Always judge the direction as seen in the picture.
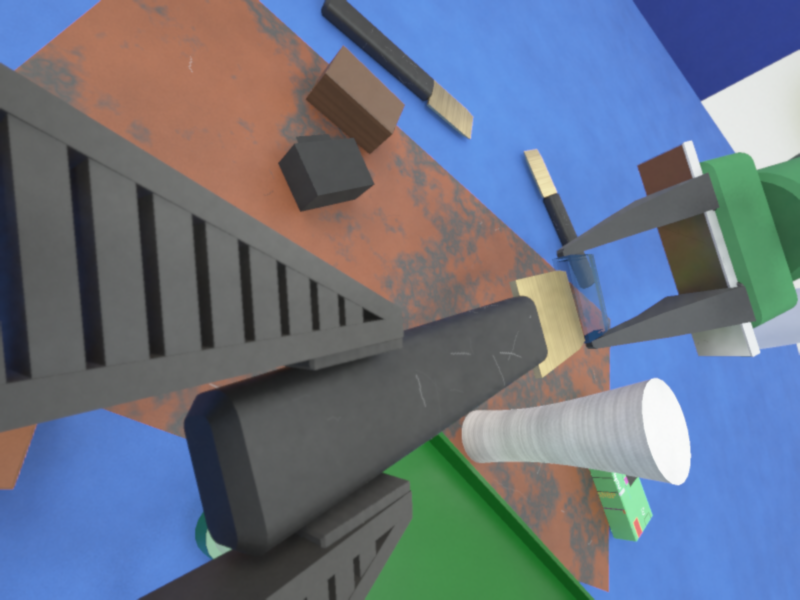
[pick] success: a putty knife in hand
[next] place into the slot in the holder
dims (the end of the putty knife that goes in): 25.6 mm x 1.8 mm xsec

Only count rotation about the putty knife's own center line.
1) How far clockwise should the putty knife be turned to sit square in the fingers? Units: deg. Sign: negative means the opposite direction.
12
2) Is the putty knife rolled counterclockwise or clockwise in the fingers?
counterclockwise
